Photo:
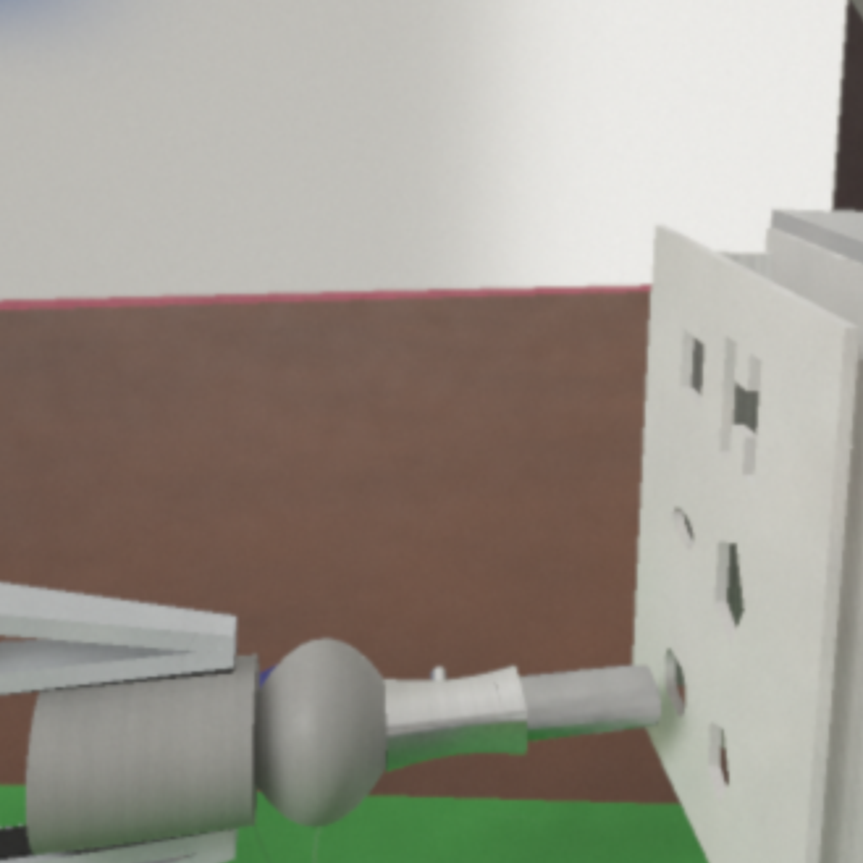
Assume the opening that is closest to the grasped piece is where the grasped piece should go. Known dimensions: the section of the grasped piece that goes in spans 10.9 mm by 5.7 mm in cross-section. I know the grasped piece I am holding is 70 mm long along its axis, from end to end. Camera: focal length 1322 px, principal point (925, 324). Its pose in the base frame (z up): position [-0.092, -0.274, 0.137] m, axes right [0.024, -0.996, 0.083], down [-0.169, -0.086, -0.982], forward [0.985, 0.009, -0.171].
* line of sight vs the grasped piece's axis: 77.5°
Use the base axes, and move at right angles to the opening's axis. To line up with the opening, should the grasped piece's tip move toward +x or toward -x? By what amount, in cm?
+x, 0.29 cm
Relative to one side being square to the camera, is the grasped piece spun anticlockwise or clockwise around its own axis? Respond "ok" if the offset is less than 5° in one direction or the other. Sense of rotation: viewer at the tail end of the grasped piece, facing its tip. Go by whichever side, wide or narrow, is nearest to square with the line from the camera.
clockwise
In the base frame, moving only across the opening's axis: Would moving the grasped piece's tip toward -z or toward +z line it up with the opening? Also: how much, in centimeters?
-z, 0.01 cm
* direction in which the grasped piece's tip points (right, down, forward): [0.91, 0.00, 0.42]
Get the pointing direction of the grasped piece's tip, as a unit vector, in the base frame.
[0.43, -0.90, 0.00]
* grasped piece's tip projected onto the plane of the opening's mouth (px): (680, 691)
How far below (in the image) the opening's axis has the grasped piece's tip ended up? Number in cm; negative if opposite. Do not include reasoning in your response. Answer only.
0.13
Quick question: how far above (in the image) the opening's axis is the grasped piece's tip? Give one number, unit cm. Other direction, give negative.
-0.13
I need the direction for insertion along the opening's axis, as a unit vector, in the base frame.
[0.43, -0.90, 0.00]
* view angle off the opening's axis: 76.6°
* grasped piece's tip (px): (651, 694)
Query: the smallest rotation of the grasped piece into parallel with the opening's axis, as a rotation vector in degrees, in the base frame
[0, 0, 0]
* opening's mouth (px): (674, 682)
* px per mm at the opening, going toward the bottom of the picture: 7.4
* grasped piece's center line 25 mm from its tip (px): (458, 715)
